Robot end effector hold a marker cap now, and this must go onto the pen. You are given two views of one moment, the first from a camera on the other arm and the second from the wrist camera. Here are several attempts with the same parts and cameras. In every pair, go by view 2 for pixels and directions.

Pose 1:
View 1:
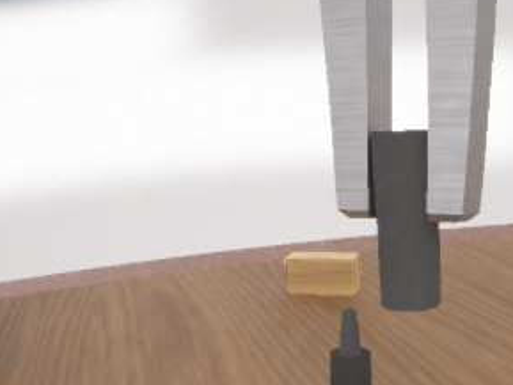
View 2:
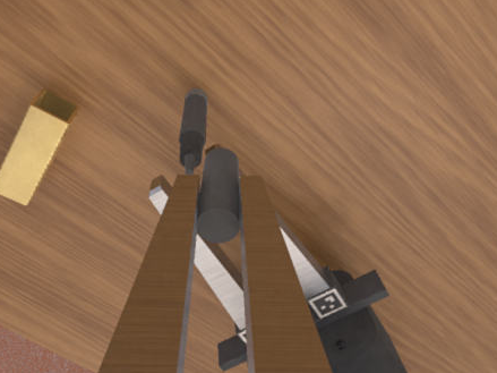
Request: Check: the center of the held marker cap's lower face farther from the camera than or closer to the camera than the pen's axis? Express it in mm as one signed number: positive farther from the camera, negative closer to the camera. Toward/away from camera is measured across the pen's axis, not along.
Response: -5.7
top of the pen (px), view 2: (189,172)
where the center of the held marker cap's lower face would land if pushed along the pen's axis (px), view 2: (221,160)

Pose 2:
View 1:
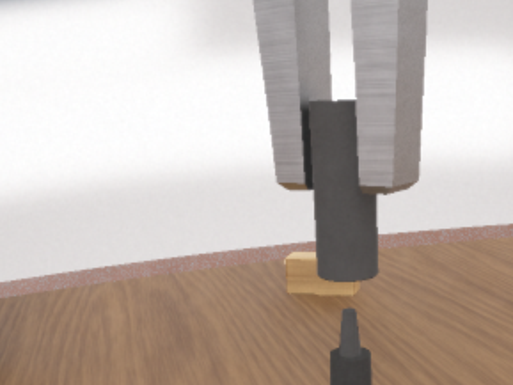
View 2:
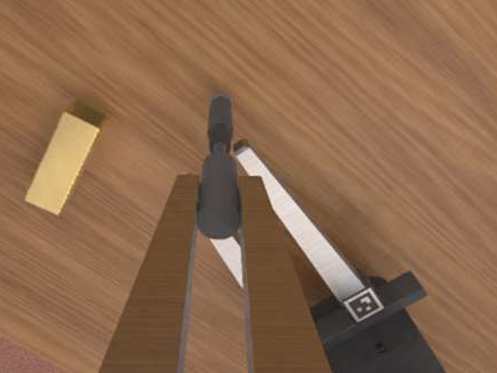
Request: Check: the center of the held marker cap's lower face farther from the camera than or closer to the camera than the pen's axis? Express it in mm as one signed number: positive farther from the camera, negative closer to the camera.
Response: 0.0
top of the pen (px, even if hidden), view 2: (219,157)
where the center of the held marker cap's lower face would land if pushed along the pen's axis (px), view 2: (219,157)

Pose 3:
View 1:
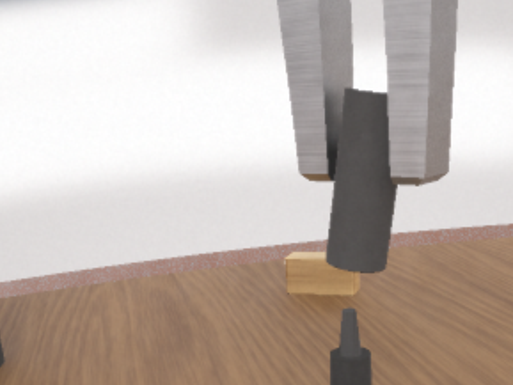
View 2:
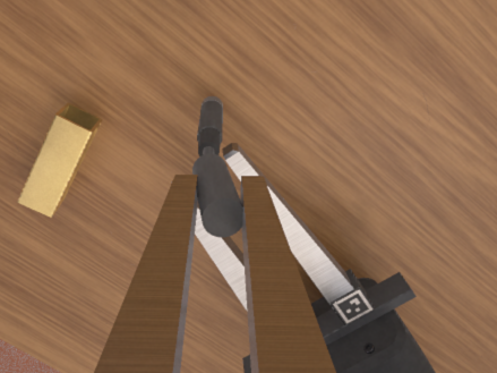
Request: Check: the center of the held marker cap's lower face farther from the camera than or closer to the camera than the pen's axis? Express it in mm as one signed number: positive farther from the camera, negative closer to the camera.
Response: -1.6
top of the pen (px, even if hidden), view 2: (207,161)
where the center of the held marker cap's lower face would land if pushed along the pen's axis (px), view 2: (210,158)
